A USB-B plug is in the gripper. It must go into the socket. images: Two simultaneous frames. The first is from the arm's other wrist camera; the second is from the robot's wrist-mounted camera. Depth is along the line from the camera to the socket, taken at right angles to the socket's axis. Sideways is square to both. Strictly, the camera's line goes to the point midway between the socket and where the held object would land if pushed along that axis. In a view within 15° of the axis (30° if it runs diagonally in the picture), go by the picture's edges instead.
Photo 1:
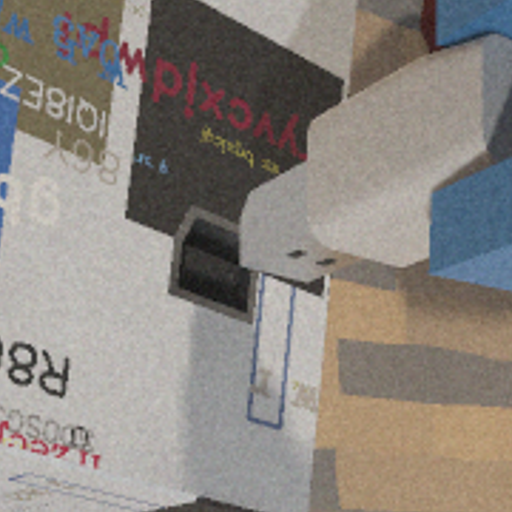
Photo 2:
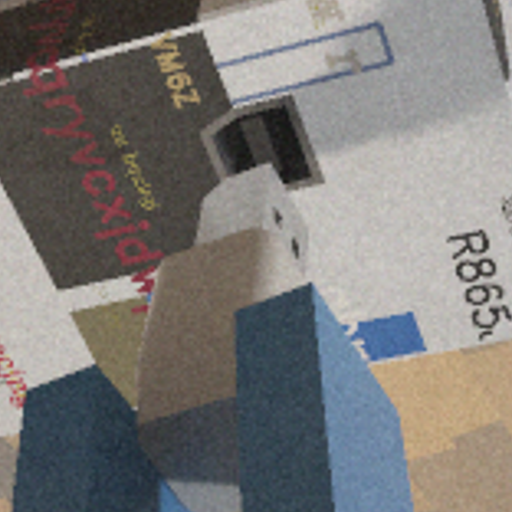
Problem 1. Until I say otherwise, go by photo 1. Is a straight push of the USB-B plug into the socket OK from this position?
Not yet. Turn the USB-B plug 8° clockwise, as seen from its tail end. Then guide it straight in.
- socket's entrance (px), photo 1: (216, 263)
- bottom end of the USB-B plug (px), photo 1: (272, 237)
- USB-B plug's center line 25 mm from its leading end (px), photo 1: (472, 141)
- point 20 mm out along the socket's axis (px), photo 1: (350, 199)
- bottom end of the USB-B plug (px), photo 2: (253, 207)
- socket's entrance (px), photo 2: (260, 151)
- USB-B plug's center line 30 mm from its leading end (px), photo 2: (221, 451)
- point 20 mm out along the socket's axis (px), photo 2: (242, 283)
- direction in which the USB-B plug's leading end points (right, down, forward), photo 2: [0.11, -0.58, 0.81]
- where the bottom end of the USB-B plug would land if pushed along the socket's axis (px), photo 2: (261, 151)
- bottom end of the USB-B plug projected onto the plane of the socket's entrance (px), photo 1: (216, 264)
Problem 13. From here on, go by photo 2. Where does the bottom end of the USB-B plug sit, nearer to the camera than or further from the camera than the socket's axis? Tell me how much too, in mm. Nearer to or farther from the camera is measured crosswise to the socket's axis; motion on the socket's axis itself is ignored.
0.0 mm
